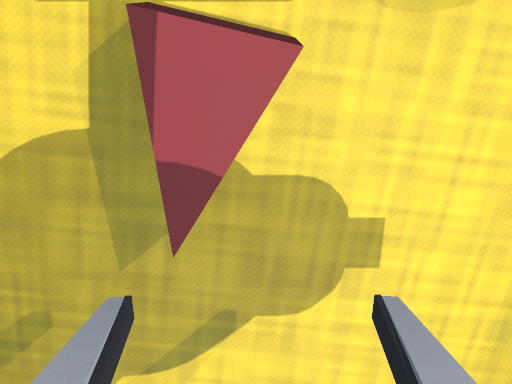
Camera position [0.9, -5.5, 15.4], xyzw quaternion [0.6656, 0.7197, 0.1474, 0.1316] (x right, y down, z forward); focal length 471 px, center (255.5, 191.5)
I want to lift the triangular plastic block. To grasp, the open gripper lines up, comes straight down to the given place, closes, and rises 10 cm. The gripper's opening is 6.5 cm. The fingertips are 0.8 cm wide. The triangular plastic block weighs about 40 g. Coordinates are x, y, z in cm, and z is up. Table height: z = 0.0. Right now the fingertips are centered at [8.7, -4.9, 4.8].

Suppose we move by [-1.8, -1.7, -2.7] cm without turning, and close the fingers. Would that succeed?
Yes
